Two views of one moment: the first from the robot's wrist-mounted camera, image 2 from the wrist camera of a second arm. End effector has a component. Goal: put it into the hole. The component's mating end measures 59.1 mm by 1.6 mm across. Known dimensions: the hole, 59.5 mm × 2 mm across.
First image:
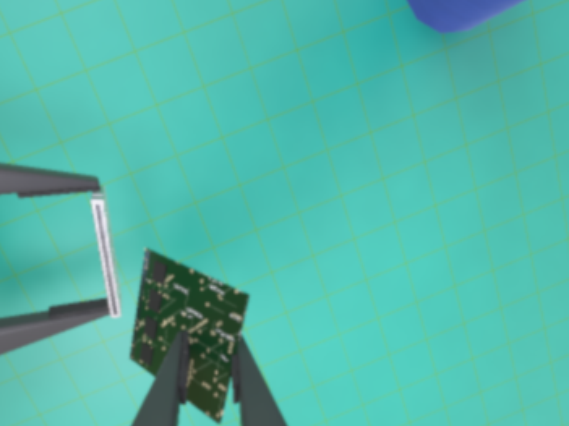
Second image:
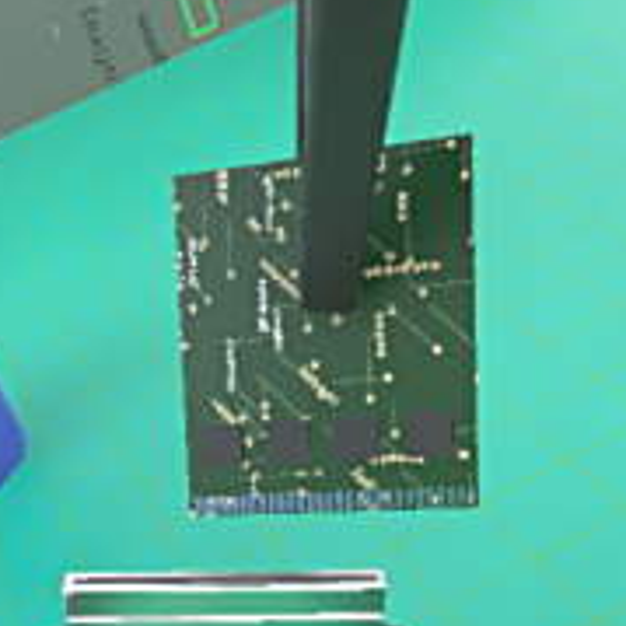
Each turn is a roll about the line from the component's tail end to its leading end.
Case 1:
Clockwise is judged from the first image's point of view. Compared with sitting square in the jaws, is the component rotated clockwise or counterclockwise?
clockwise

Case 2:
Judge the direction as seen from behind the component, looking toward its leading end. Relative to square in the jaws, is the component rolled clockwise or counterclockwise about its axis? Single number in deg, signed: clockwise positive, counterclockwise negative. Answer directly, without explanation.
16

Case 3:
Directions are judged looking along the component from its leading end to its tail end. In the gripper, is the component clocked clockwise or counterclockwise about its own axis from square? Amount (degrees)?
16° counterclockwise

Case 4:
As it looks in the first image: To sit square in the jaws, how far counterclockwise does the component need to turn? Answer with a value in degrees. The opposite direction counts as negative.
16
